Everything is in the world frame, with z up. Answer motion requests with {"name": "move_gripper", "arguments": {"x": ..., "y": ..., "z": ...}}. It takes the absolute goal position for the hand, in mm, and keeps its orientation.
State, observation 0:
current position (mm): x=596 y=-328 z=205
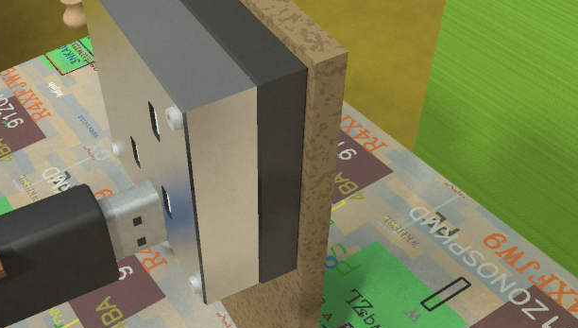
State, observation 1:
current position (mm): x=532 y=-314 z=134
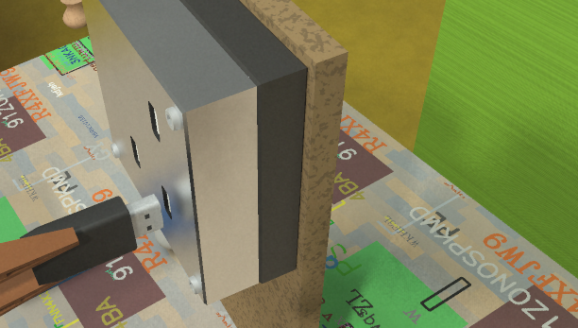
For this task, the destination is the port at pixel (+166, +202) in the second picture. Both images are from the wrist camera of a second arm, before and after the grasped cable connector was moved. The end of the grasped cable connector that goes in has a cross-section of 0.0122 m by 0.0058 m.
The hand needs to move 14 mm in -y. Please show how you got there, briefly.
Now at x=532 y=-314 z=134
Move by x=0 y=-14 z=0
x: 532 + 0 = 532
y: -314 - 14 = -328
z: 134 + 0 = 134
Final answer: {"name": "move_gripper", "arguments": {"x": 532, "y": -328, "z": 134}}
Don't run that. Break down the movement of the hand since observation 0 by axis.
x=-64 y=14 z=-71
